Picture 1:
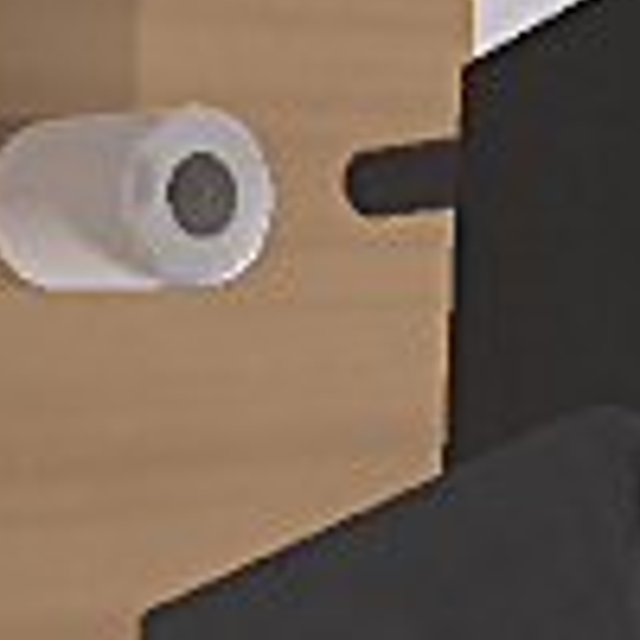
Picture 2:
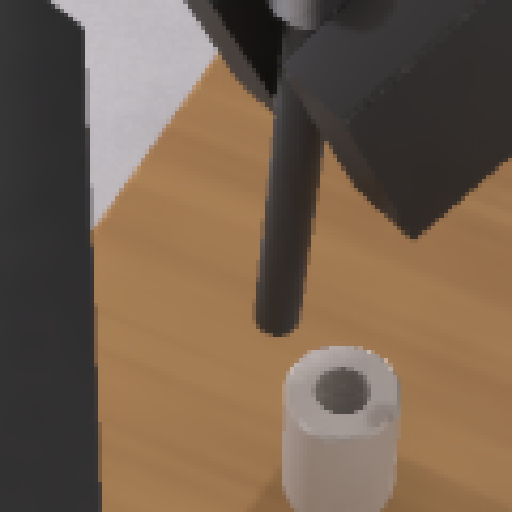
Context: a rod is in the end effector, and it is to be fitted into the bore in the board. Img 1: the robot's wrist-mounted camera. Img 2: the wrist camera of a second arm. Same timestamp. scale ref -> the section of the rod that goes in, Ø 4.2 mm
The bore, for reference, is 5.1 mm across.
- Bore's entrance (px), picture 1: (202, 195)
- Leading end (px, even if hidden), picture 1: (366, 184)
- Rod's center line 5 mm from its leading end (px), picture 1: (416, 178)
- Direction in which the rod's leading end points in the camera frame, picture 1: [-0.69, 0.05, 0.73]
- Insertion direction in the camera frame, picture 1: [-0.75, 0.01, 0.66]
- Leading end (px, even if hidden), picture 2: (276, 319)
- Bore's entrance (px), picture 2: (342, 390)
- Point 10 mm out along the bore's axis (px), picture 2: (346, 324)
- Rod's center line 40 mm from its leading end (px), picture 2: (313, 21)
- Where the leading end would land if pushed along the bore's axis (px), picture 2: (276, 366)
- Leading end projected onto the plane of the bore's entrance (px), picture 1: (291, 189)
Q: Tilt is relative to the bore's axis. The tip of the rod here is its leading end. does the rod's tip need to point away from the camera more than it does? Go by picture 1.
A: no
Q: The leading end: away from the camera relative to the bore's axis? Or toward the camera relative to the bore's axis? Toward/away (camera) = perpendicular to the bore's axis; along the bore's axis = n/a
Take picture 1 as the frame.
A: Away
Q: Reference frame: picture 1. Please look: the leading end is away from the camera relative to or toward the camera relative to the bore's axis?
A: Away
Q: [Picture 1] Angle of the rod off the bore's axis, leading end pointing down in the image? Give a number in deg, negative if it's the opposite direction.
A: 2
